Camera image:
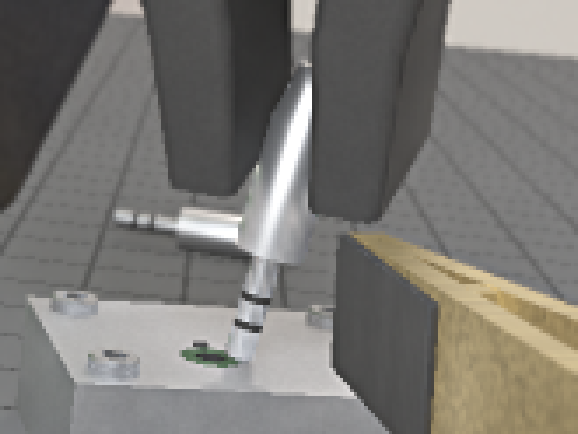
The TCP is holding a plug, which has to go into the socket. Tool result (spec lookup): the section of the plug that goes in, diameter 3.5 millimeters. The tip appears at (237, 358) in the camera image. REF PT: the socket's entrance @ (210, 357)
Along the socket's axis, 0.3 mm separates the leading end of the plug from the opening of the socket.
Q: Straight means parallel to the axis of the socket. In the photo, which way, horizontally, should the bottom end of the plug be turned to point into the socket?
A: Right

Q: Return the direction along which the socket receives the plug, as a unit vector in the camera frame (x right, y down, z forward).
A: [-0.08, 0.98, 0.21]

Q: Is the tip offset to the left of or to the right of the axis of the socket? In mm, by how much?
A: 3 mm right

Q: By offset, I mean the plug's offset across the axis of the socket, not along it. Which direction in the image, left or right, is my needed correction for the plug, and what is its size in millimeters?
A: Left, 3 mm

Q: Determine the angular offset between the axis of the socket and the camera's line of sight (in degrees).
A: 74

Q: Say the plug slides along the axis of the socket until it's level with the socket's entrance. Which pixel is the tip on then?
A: (237, 361)

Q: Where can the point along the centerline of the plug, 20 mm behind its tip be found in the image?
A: (283, 203)

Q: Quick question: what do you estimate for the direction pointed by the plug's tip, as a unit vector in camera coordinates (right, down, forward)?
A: [-0.23, 0.94, 0.25]
